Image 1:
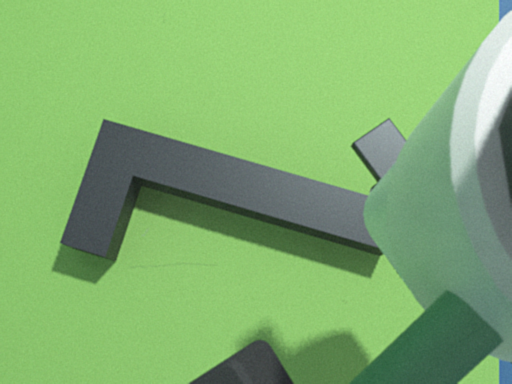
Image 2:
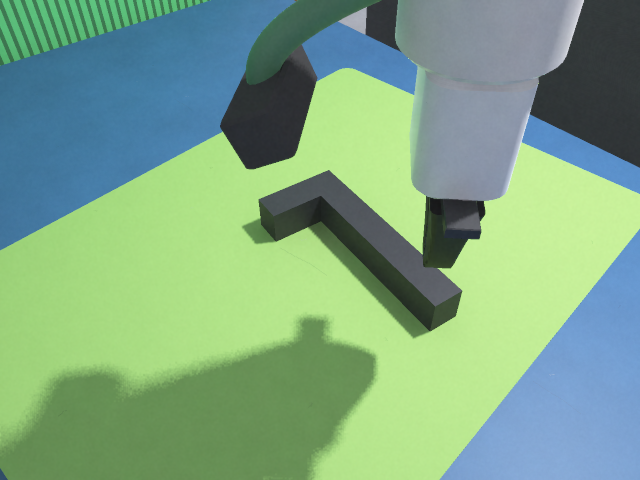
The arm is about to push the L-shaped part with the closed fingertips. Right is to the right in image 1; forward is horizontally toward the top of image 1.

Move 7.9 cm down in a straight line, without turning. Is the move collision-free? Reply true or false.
false
